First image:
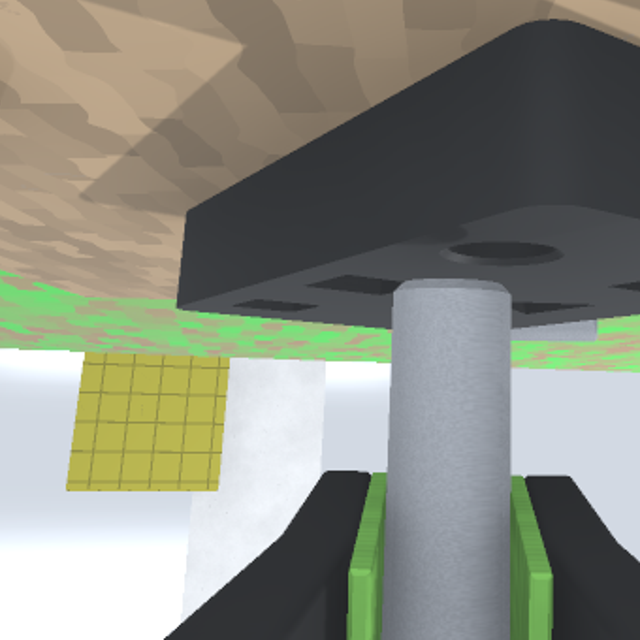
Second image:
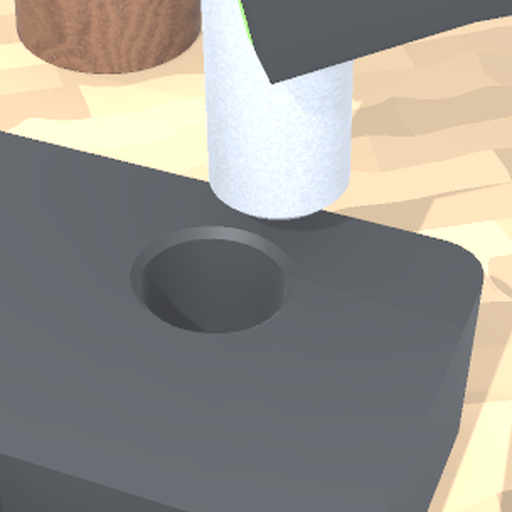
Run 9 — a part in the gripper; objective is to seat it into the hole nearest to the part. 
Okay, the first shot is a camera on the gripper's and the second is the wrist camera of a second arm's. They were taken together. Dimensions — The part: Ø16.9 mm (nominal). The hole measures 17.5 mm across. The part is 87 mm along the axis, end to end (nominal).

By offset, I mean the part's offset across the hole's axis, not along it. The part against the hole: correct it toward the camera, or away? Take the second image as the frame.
toward the camera
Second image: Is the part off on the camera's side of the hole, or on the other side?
the other side
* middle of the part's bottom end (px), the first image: (452, 284)
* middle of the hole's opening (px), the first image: (502, 254)
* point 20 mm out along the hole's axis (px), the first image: (502, 385)
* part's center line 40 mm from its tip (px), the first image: (446, 585)
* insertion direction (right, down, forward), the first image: [0.02, -0.96, 0.27]
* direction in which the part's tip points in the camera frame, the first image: [0.02, -0.97, 0.22]
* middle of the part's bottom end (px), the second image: (279, 183)
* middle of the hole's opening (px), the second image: (213, 277)
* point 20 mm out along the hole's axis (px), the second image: (216, 138)
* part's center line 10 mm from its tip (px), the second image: (278, 114)
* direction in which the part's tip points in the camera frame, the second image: [0.06, 0.75, 0.66]
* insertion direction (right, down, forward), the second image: [0.01, 0.76, 0.65]
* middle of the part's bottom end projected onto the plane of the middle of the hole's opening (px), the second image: (276, 225)
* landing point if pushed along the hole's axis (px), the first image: (453, 240)
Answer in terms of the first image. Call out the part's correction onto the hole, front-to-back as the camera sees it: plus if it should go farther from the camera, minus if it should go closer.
+10.4 mm
